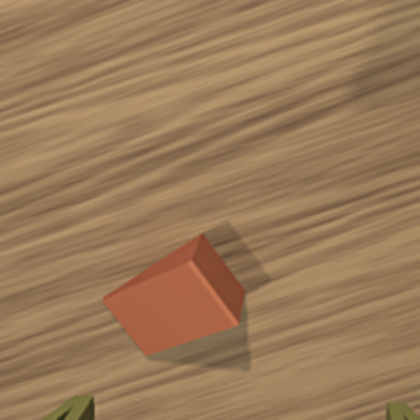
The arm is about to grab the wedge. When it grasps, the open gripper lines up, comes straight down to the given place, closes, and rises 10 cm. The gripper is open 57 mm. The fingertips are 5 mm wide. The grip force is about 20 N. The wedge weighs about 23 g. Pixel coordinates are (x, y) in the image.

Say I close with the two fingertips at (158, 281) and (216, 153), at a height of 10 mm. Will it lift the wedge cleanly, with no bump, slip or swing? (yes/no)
no
